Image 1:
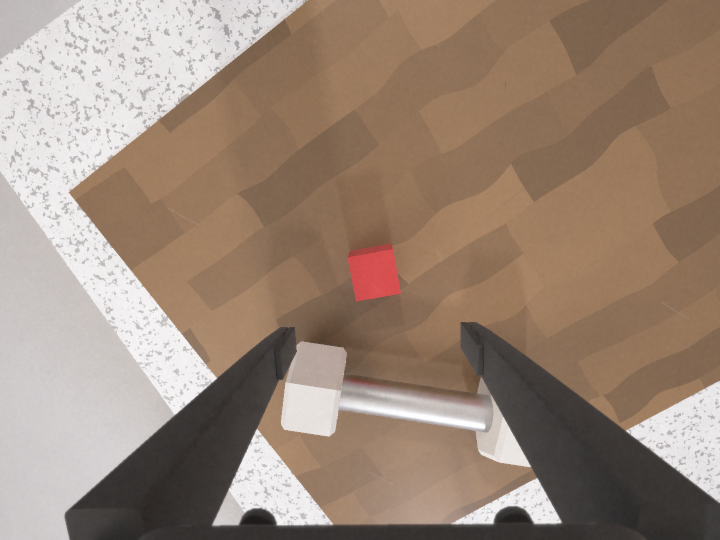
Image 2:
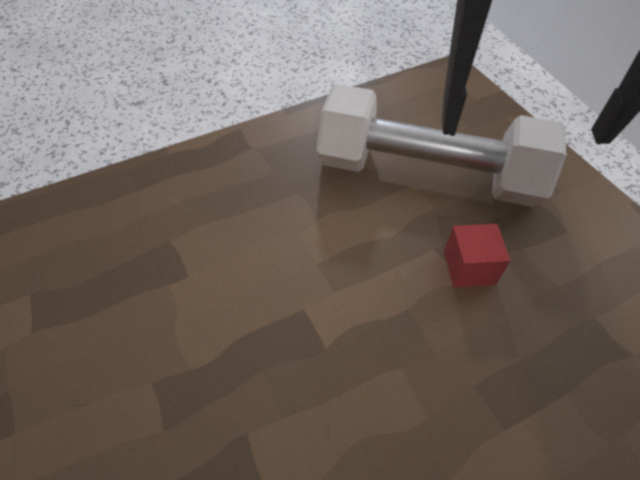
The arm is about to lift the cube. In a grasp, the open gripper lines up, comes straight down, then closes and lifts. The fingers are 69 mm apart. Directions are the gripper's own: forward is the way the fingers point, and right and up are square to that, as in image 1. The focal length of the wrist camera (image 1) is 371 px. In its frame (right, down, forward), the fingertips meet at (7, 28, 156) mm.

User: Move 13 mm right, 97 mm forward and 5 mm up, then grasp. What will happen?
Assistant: It's held firmly, and lifts cleanly.

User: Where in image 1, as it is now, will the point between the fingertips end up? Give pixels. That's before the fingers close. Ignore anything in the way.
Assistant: (394, 276)

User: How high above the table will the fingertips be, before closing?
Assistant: 15 mm

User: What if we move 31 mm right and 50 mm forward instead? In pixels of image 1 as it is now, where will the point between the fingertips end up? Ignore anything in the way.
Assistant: (432, 302)

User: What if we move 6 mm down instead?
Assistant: (377, 350)
